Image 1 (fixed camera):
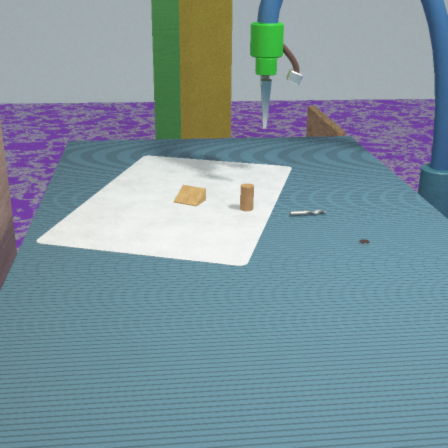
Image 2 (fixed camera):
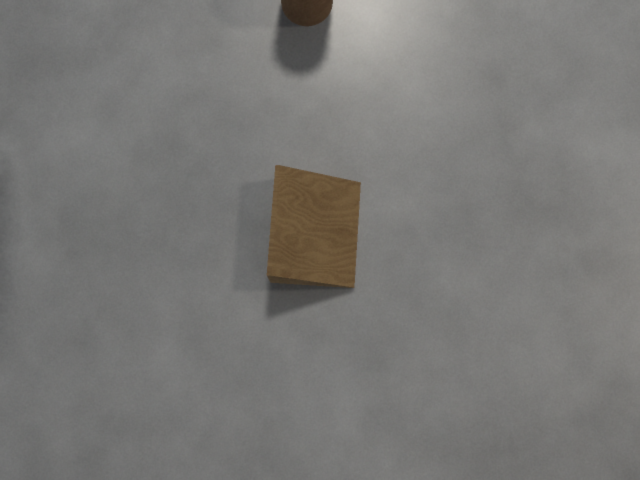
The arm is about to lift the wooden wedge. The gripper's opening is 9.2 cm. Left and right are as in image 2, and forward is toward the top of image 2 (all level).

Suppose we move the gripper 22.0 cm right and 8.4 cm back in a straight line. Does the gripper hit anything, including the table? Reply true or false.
false
